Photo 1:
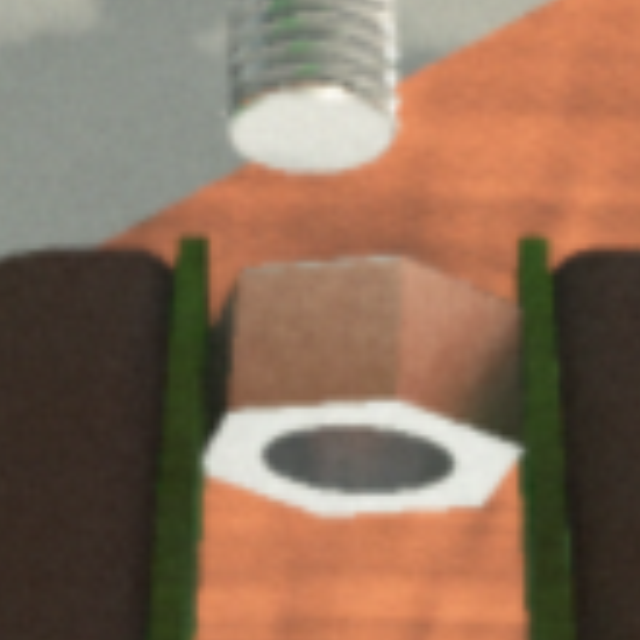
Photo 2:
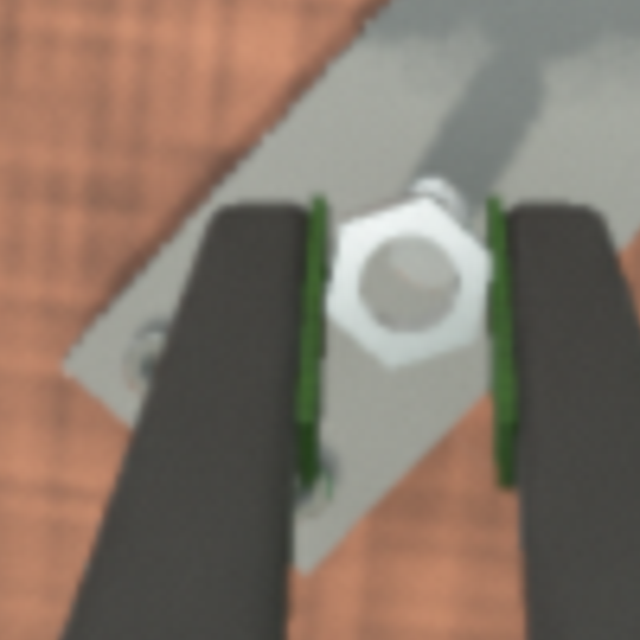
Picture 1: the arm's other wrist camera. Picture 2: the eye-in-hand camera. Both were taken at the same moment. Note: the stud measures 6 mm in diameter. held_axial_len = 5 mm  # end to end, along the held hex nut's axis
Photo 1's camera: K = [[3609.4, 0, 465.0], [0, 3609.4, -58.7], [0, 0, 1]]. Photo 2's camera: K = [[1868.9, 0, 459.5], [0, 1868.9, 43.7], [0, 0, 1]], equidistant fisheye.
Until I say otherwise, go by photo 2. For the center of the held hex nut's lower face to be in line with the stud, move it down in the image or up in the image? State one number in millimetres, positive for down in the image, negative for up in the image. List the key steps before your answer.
Leading end at [405, 270], stud at [432, 250]
Gap along the axis ≈ 6.7 mm
Pushed straight on, it lands at [405, 247]
Its miss has a component of 2.7 px up in the image
Scale that way ≈ 14.16 px/mm
Offset = 2.7 / 14.16 = 0.2 mm
Answer: 0.2
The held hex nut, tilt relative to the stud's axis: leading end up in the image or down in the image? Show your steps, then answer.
Leading end at [405, 270]
10 mm back along its center line: [413, 298]
If it were straight, that would be at [405, 309]
The difference has a component of 10.2 px up in the image
At about 16.1 px/mm, that's 10.2 / 16.1 = 0.6 mm
Its back end leans asin(0.6 / 10) = 3° that way, so its leading end points down in the image
Answer: Down
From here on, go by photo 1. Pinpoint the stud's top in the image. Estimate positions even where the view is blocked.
[311, 134]
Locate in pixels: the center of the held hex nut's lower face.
[366, 315]
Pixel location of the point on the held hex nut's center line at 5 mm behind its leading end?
[358, 457]
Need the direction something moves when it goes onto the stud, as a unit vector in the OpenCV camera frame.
[-0.01, -0.85, 0.53]
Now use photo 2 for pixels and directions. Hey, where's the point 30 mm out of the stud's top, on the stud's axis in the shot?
[440, 375]
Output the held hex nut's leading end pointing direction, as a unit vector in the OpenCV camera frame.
[-0.08, -0.05, 1.00]
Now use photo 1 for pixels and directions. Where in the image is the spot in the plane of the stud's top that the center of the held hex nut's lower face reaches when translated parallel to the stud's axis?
[367, 137]
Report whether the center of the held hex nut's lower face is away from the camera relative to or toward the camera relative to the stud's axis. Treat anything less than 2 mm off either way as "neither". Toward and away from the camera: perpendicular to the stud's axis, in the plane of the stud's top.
neither
